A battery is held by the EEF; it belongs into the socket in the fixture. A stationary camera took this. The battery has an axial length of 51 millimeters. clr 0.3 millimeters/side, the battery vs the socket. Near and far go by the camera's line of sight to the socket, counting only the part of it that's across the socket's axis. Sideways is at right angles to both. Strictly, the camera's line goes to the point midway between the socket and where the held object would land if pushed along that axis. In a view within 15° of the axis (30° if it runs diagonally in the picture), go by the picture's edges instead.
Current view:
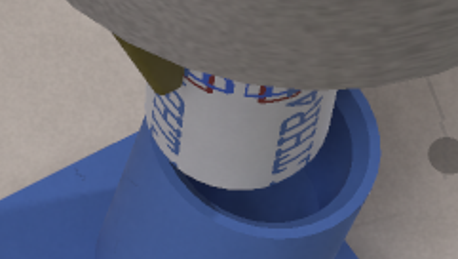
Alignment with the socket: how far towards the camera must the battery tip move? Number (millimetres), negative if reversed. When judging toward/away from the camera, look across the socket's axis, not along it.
-3

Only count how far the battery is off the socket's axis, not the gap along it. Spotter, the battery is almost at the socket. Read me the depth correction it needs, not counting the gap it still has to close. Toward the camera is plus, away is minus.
-3 mm

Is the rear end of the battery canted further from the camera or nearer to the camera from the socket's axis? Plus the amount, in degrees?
nearer, 8°

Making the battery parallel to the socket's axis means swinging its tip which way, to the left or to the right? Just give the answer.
left

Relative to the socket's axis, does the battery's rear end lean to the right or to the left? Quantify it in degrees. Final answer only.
left, 6°

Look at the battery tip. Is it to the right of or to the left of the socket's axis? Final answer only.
left

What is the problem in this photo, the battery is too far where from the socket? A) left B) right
A

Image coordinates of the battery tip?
(237, 106)

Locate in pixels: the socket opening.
(265, 133)

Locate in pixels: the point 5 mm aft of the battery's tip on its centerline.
(240, 90)

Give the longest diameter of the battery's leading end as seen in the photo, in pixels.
186 px

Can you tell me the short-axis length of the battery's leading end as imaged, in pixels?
165 px

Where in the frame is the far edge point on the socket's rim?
(296, 63)

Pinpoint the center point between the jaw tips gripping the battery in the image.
(262, 31)

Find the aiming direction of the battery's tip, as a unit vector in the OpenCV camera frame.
[-0.02, 0.46, 0.89]

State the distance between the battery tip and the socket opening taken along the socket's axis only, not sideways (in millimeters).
8 mm

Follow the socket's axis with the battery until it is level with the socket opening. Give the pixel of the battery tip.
(225, 135)
